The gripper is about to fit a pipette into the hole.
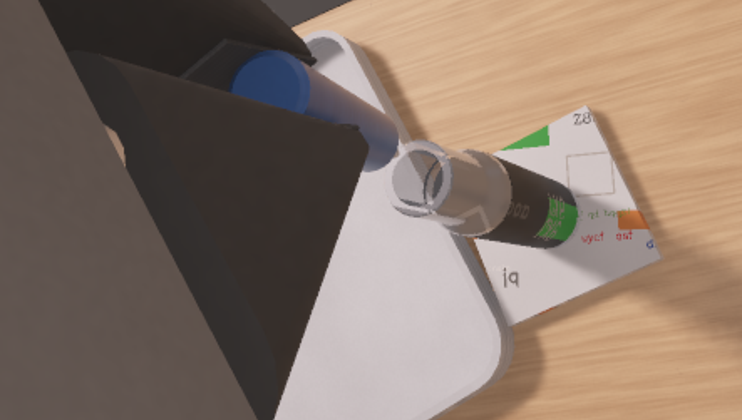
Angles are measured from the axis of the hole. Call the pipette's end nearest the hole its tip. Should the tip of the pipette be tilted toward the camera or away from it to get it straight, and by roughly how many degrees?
Toward the camera, 13°

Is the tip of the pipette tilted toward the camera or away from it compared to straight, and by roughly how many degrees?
Away from the camera, 13°

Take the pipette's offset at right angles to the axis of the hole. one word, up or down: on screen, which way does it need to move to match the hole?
down

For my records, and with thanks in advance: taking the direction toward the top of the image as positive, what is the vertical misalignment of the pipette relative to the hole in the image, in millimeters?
+3 mm
